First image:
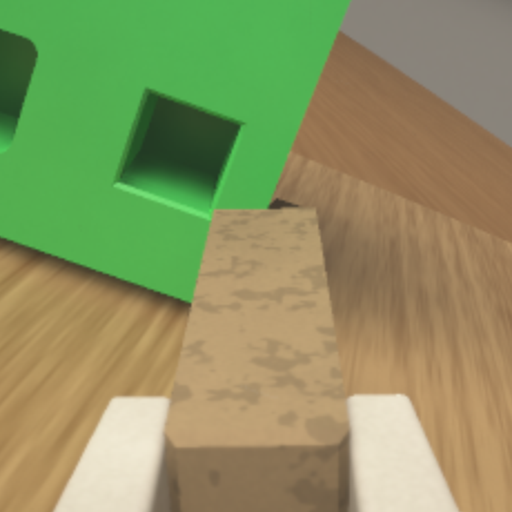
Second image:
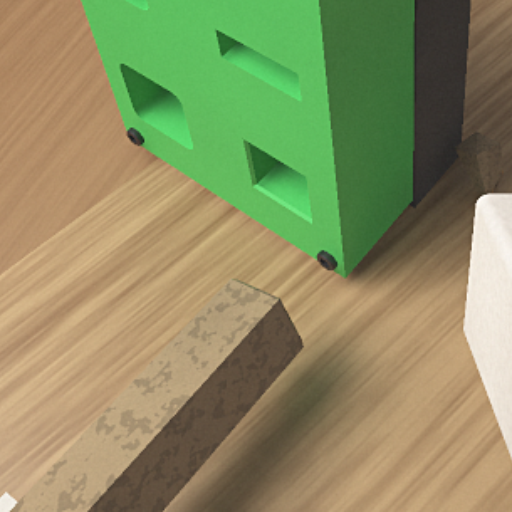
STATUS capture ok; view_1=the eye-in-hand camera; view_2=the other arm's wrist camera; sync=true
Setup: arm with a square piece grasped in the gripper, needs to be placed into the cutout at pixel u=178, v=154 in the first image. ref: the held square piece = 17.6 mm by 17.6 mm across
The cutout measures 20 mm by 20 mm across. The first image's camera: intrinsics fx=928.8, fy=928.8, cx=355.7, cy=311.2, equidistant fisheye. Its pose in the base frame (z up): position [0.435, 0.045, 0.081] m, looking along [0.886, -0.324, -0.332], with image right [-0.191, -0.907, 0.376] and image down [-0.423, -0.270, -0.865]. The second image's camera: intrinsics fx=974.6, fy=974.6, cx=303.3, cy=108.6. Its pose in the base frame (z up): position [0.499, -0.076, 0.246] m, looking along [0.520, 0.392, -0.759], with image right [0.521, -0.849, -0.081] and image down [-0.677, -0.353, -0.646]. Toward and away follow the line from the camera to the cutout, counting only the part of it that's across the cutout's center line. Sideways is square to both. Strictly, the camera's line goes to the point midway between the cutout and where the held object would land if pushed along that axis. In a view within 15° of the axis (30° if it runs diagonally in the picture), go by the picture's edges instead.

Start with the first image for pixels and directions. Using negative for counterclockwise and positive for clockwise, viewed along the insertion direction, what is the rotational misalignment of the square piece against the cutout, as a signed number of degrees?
-21.1°
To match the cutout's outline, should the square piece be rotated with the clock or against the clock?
with
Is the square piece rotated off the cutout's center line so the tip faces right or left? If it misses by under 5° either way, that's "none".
none
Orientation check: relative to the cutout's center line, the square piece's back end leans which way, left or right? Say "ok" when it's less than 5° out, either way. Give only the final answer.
ok
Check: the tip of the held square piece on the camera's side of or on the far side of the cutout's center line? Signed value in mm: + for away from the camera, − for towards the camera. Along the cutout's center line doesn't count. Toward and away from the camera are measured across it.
6.6
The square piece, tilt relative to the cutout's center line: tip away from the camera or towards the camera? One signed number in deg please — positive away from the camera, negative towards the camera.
1.2
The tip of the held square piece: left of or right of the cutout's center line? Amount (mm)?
Right, 20.6 mm
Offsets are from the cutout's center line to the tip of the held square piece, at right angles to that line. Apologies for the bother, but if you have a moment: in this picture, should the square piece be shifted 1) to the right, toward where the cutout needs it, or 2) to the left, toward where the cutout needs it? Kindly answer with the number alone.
2
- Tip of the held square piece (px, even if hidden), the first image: (265, 255)
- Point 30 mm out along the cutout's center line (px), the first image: (159, 193)
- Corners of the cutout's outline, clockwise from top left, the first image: (148, 92), (241, 126), (208, 215), (117, 183)
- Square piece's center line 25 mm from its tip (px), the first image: (263, 306)
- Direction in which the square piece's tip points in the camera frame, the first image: [-0.08, -0.37, 0.93]
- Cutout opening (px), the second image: (278, 182)
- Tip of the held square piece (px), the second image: (269, 309)
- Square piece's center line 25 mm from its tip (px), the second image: (202, 384)
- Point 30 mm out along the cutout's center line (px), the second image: (203, 259)
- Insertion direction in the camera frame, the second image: [0.63, -0.63, 0.47]
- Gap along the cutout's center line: 29.3 mm
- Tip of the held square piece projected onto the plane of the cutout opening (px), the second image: (341, 229)
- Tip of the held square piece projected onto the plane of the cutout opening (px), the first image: (268, 208)
